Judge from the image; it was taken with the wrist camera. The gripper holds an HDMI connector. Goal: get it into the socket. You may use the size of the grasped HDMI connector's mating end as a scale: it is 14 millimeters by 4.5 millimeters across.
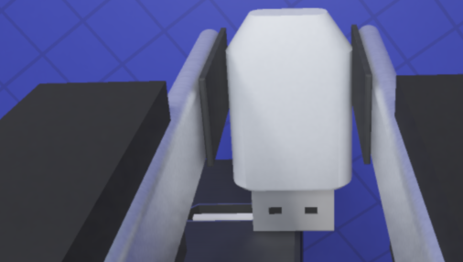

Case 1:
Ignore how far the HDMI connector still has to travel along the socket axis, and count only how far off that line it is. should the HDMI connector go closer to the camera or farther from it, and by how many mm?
farther from the camera, 5.6 mm
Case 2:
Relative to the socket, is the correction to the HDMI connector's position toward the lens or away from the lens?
Away from the lens
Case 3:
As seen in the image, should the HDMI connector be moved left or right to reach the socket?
Left
